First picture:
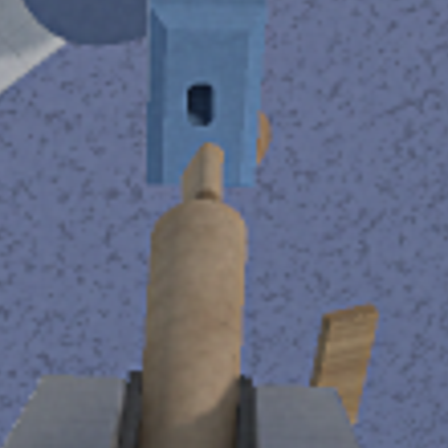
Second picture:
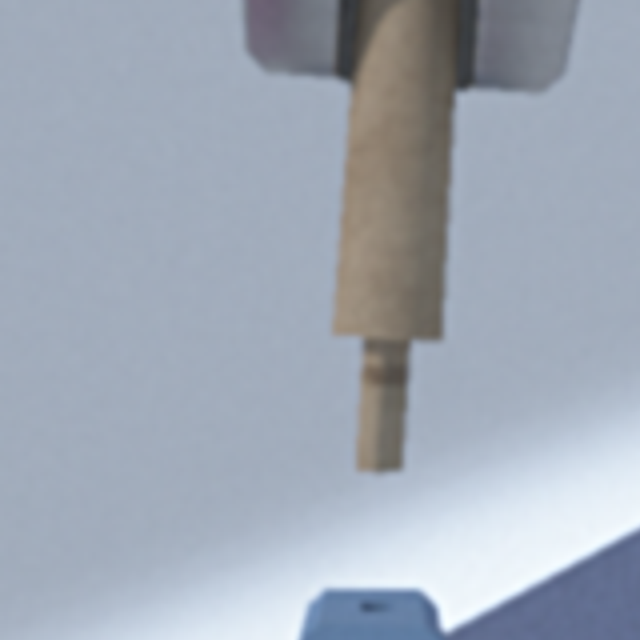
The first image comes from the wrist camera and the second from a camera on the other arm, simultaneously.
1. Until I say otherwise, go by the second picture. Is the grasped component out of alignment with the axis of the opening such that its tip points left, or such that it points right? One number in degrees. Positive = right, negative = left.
-3.5

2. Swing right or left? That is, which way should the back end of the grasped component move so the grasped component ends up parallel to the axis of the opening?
left

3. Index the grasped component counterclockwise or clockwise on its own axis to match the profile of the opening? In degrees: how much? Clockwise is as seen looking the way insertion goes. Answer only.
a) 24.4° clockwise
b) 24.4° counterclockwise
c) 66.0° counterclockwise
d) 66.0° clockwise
b
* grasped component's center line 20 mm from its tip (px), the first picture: (193, 323)
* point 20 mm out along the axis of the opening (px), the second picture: (378, 344)
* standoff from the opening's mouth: 10.6 mm
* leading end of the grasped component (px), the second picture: (379, 470)
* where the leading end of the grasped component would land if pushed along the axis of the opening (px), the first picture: (200, 89)
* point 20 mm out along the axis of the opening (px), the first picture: (205, 250)

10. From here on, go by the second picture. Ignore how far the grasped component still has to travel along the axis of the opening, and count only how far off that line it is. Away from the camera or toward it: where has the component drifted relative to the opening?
Toward it
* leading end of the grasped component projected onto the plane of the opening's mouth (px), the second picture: (378, 610)
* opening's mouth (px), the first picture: (200, 105)
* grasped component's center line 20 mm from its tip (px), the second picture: (396, 201)
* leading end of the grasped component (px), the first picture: (202, 162)
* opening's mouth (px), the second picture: (377, 606)
